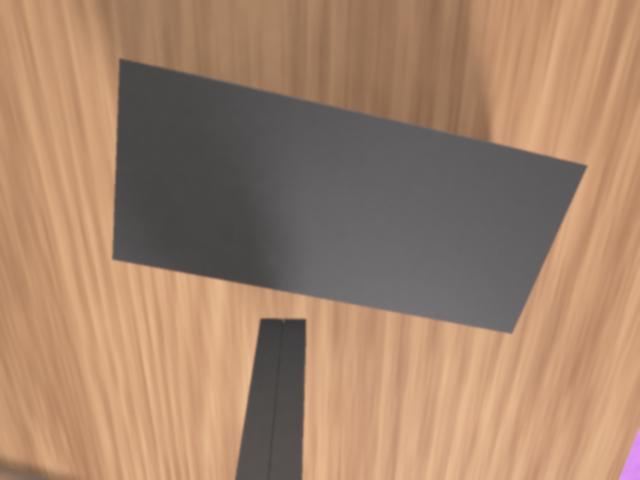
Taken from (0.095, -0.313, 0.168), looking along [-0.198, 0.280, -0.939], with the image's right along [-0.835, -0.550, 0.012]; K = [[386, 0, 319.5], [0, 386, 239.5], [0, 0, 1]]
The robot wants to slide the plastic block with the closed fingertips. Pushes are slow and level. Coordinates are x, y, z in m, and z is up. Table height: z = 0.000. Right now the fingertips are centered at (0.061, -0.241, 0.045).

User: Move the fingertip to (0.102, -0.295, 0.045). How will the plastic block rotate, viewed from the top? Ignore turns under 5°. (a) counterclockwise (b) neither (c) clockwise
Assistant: c

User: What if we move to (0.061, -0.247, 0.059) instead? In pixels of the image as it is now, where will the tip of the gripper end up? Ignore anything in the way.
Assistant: (291, 339)

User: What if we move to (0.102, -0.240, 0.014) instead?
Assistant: (205, 243)

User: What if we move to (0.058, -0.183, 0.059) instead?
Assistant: (208, 464)
